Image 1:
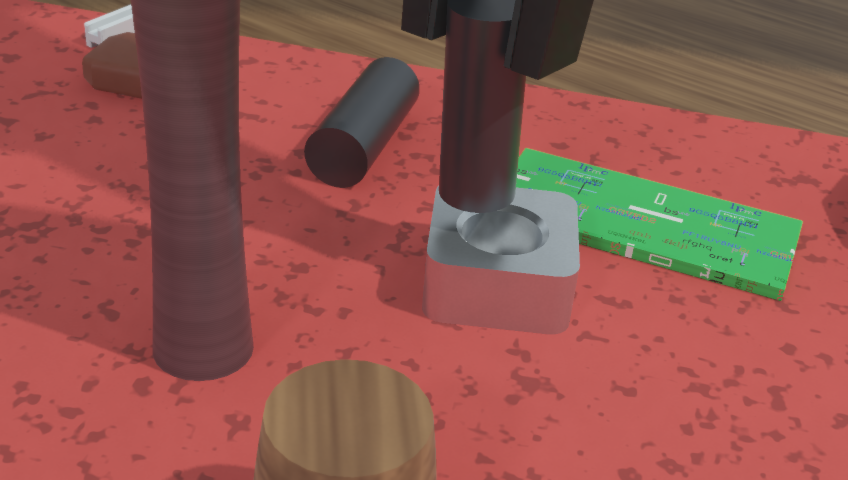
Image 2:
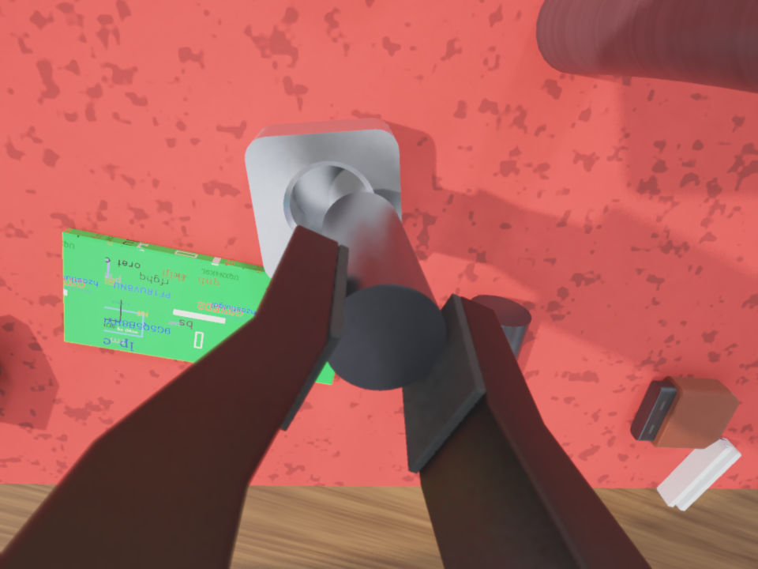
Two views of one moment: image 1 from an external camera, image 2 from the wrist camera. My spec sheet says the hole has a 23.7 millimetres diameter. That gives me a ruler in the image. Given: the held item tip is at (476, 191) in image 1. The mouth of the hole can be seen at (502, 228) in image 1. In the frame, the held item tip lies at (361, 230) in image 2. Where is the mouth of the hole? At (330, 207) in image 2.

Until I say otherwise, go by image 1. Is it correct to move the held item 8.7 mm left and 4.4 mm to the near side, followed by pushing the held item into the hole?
No. That move goes the wrong way. Swing the held item's rear end 2 degrees right, pivoting on its tip. Move the held item 8.7 mm right and 4.4 mm to the near side. Then push it straight in.
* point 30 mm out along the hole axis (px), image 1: (514, 138)
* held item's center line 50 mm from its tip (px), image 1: (487, 32)
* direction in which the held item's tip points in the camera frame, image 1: [-0.03, 0.82, 0.58]
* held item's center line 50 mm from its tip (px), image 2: (380, 317)
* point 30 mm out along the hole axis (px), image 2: (327, 246)
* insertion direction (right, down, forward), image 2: [-0.07, -0.45, 0.89]
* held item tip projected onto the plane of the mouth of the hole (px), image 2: (360, 220)
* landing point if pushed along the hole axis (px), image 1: (474, 216)
